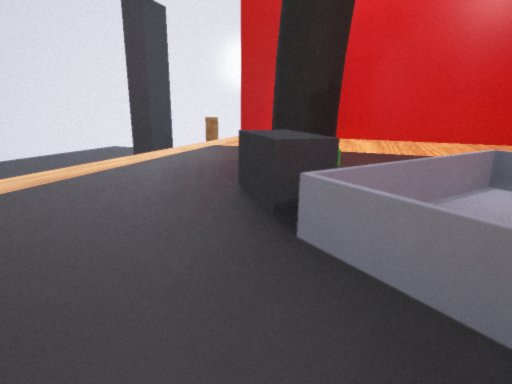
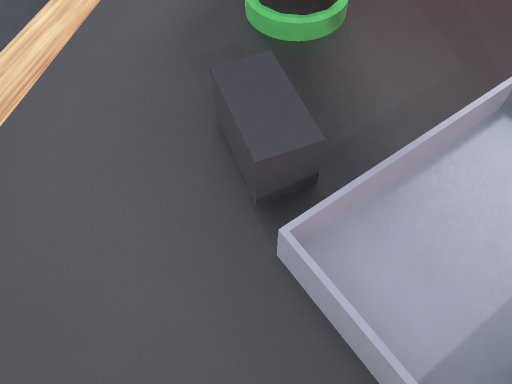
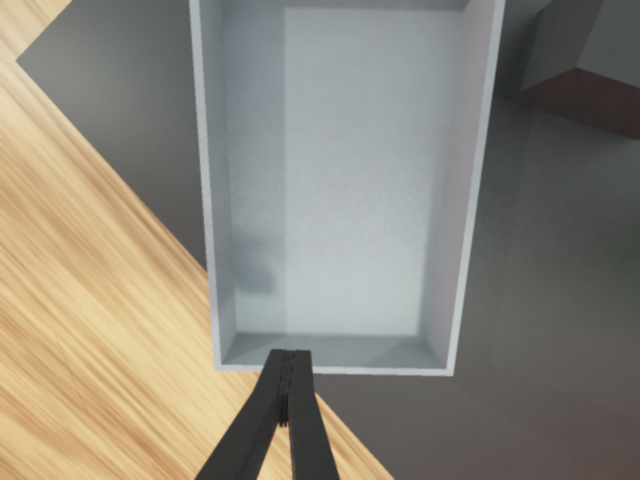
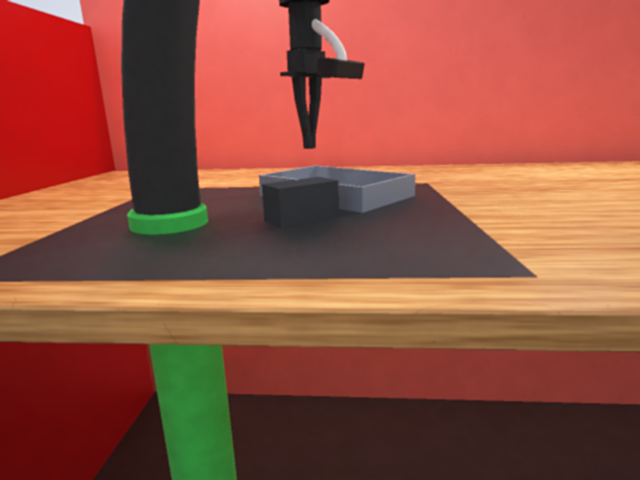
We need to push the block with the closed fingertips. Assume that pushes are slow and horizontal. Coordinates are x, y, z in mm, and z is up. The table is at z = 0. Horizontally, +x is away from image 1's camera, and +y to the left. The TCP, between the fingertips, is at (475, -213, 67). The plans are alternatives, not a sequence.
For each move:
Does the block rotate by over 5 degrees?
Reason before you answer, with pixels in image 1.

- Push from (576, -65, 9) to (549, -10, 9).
Center of mass: (281, 165)
Path: (329, 173) to (266, 179)
Looking along the push, its line passes 15 mm right of the center of mass.
Pushing on the right turns it counterclockwise.
Answer: Yes.

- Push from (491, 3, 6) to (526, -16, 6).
Center of mass: (281, 165)
Path: (248, 204) to (275, 190)
Looking along the push, its line passes 1 mm right of the center of mass.
The fingertip meets that side 44° from head-on, so it slides along it, and the force ends up right of the center of mass.
That turns it counterclockwise.
Answer: Yes.

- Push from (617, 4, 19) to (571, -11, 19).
Center of mass: (281, 165)
Path: (250, 154) to (267, 162)
Looking along the push, its line passes 2 mm left of the center of mass.
That leaves almost no lever to turn it.
Answer: No.
